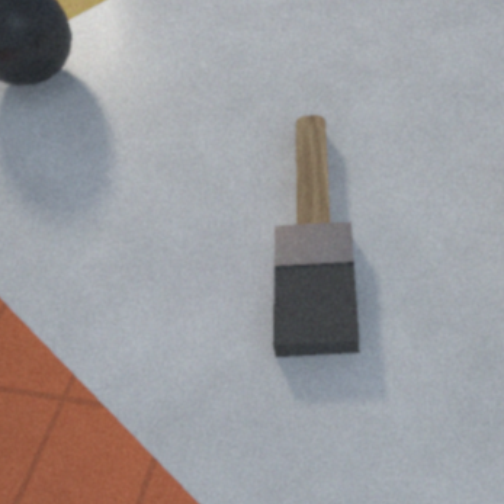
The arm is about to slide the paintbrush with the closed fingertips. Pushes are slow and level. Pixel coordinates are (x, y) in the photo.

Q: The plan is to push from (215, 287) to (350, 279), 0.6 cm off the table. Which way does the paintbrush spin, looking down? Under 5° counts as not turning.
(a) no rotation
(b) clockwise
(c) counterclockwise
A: c

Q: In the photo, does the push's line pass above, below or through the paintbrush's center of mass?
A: Below it

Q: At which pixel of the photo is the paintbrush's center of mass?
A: (314, 238)
